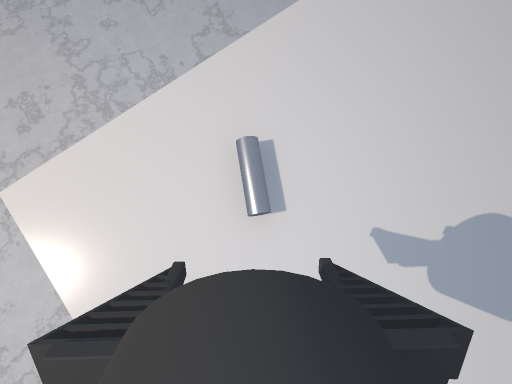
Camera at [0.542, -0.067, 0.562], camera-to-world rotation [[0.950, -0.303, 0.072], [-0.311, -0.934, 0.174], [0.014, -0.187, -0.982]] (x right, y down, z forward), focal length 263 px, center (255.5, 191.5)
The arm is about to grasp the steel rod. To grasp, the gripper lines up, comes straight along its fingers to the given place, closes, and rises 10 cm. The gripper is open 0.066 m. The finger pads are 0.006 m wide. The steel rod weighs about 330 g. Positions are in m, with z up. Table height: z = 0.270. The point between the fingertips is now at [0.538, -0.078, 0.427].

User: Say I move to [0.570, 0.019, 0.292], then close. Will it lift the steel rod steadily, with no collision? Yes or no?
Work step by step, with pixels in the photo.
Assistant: Open fingertips: [221, 156] and [283, 155]
Their height above the table: 0.022 m
Way in: clear.
The fingers overlap it by 0.005 m from their tips.
They meet a corner or a slope.
That's too steep for friction to hold.
Answer: No

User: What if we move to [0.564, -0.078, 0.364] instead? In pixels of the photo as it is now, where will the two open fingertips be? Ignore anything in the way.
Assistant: [240, 248] and [329, 246]

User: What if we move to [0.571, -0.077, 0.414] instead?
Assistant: [249, 245] and [367, 242]

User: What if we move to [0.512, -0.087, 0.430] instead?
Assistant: [134, 305] and [275, 301]

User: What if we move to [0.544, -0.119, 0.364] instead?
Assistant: [231, 314] and [324, 312]
